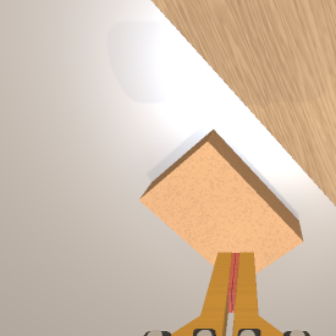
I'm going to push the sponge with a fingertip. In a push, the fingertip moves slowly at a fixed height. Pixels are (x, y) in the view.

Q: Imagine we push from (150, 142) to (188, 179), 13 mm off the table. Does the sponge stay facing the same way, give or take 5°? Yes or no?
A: Yes
